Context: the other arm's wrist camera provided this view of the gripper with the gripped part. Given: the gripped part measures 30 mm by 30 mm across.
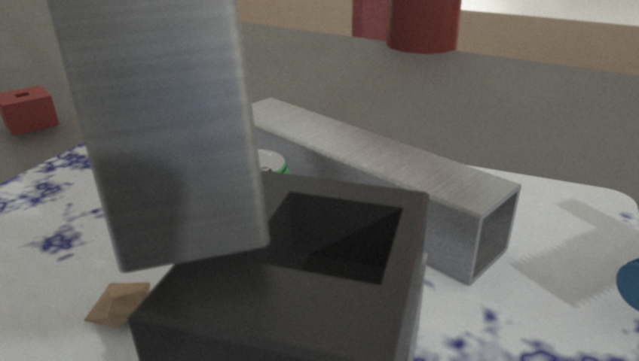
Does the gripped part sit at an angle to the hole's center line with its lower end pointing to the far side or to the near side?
near side

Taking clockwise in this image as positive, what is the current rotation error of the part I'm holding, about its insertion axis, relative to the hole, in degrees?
-31°

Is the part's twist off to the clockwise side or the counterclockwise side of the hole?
counterclockwise

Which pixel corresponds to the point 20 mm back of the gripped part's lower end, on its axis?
x=178, y=142

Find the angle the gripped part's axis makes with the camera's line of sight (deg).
65

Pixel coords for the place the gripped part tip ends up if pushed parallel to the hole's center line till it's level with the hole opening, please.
x=197, y=241

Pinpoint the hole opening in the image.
x=328, y=231

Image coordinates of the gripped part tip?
x=195, y=227

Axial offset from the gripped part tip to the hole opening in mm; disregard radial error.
4 mm

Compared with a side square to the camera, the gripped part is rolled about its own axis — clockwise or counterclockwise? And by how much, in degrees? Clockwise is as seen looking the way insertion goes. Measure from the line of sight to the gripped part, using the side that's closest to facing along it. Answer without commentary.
3 deg clockwise

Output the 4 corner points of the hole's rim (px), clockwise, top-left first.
x=289, y=191, x=403, y=207, x=380, y=285, x=241, y=259

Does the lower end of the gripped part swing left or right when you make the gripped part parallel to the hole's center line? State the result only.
left

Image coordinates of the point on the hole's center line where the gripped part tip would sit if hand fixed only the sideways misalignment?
x=328, y=218

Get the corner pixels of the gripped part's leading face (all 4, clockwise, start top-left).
x=131, y=212, x=253, y=192, x=271, y=245, x=117, y=274

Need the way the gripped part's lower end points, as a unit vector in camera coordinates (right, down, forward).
[0.08, 0.92, 0.37]

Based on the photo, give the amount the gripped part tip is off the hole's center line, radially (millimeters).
30
